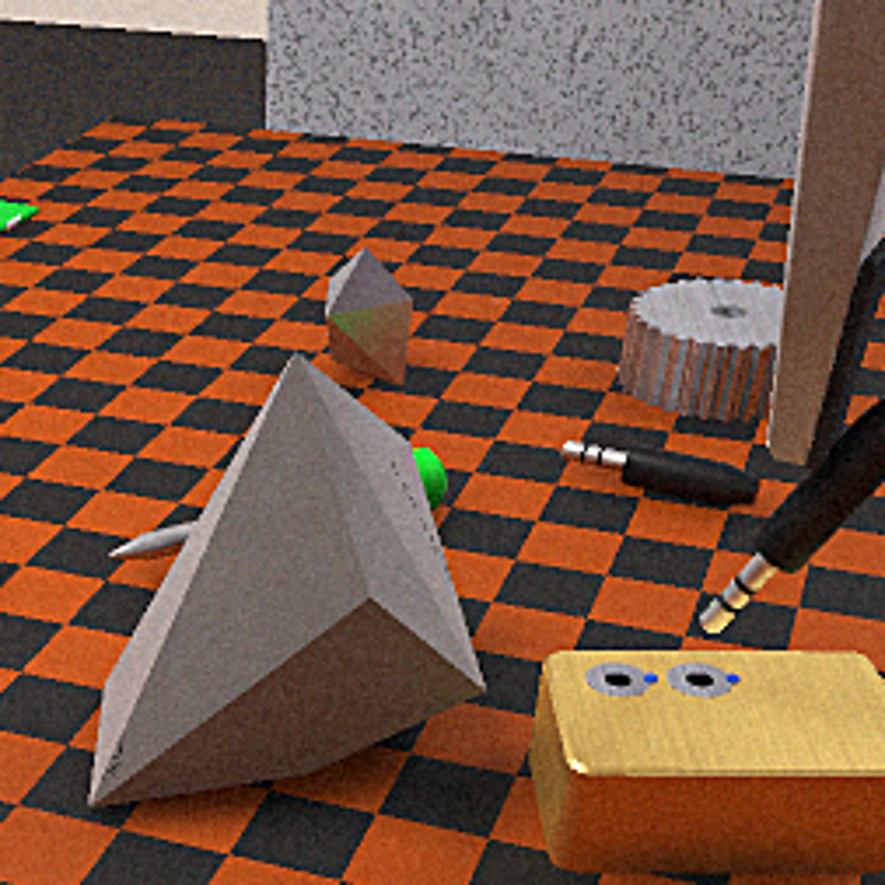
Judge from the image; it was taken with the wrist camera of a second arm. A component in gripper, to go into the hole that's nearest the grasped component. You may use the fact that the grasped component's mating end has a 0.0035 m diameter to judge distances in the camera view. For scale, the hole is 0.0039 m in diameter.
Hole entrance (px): (699, 680)
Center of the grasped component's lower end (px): (707, 625)
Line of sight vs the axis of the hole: 61 deg
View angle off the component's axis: 61 deg
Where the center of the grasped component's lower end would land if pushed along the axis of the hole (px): (694, 678)
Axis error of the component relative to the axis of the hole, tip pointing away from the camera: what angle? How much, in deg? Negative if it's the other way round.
5
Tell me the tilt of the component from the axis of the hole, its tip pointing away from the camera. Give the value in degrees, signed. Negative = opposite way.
5
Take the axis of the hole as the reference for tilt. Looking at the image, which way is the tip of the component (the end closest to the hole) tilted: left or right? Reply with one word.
left
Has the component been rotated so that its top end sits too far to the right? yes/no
yes
